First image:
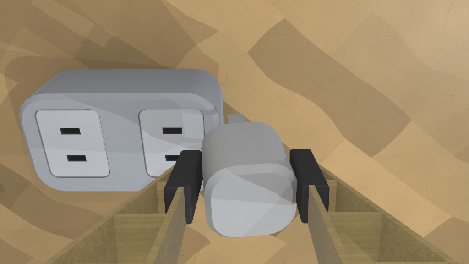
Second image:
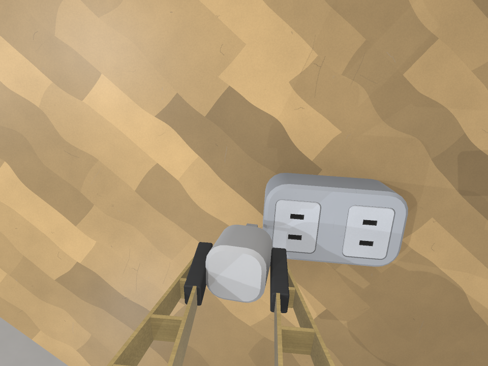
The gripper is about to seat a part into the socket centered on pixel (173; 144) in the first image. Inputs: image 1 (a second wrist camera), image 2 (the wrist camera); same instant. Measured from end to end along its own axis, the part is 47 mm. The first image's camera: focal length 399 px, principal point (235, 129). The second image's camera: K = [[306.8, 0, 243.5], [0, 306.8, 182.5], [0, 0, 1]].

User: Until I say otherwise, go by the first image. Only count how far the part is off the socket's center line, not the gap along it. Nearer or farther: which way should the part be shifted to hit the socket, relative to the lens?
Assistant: Farther
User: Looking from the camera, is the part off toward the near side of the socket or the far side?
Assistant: Near side
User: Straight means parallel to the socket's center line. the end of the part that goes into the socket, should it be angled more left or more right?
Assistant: right
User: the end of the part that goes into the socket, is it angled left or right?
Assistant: left
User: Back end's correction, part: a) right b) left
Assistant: b
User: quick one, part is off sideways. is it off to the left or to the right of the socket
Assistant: to the right
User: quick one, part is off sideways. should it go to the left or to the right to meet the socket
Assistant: to the left
